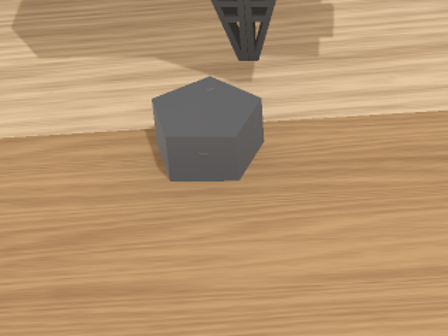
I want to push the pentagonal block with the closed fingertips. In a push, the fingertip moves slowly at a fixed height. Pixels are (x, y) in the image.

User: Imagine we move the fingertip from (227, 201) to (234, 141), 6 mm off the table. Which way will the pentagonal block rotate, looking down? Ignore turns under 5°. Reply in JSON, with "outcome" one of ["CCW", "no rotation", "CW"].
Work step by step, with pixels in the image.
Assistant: In the image, it goes mostly up.
The center of mass is at (206, 130). Projected to the push's height, it's at (207, 138).
The push's line passes right of the center of mass.
Pushing up, right of the center of mass, turns it counterclockwise.
Answer: {"outcome": "CCW"}
